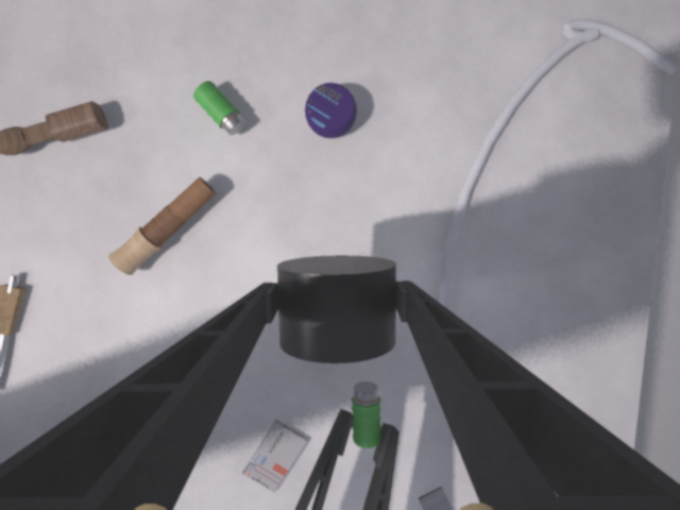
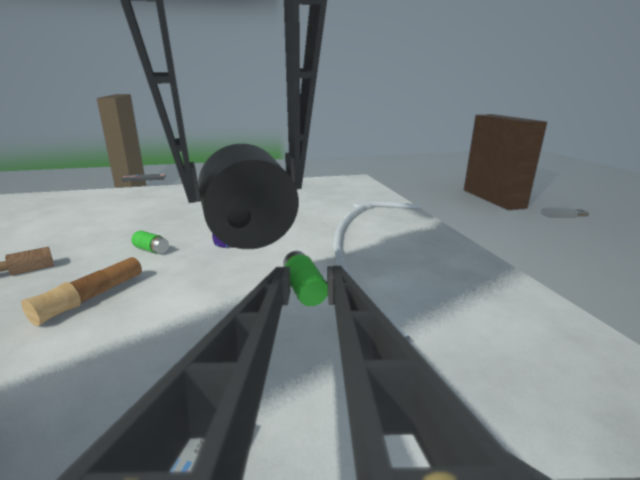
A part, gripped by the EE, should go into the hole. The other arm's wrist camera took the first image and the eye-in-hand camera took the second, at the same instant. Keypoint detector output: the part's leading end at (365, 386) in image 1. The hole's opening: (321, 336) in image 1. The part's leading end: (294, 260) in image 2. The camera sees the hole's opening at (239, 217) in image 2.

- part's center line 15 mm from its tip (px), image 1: (366, 415)
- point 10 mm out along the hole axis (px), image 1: (321, 358)
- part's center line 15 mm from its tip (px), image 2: (304, 277)
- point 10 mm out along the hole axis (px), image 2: (242, 225)
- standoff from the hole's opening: 29.4 mm
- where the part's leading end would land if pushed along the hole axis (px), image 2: (279, 234)
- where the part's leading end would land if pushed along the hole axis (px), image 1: (365, 327)
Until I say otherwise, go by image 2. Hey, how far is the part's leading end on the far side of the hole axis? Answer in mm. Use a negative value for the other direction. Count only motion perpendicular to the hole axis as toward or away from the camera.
+18.9
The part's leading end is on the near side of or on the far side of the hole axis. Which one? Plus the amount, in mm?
18.9 mm to the far side
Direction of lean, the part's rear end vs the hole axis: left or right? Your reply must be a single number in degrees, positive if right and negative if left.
+1
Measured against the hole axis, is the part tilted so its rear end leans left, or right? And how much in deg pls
1° right
